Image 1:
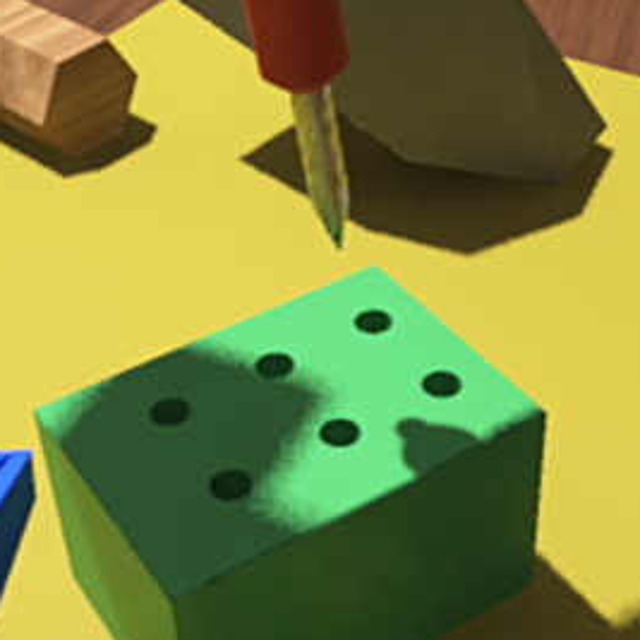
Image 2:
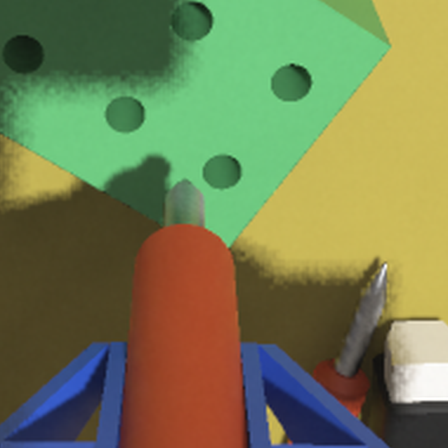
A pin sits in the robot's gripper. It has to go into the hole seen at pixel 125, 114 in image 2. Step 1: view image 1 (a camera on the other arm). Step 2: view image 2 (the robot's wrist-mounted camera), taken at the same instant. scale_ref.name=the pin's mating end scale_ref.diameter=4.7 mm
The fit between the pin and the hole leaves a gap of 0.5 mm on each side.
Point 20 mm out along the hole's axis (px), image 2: [123, 184]
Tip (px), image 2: [184, 180]
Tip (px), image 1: [339, 248]
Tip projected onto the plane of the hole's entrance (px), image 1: [345, 392]
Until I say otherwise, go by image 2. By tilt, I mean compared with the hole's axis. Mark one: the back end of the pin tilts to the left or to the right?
left
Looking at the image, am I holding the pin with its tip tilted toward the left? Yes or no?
No
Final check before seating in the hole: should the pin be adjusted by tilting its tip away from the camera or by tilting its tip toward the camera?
It should be adjusted by tilting its tip 7° toward the camera.
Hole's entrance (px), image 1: [339, 432]
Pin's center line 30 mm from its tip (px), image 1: [296, 23]
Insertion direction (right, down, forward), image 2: [0.01, -0.51, 0.86]
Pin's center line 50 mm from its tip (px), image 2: [183, 393]
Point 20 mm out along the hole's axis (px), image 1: [334, 311]
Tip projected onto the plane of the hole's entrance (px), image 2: [179, 98]
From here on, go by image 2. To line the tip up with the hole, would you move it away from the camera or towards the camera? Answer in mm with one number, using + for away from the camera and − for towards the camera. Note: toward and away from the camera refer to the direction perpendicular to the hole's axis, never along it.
2.3
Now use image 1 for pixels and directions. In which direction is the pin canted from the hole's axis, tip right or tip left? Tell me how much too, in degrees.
Right, 7°
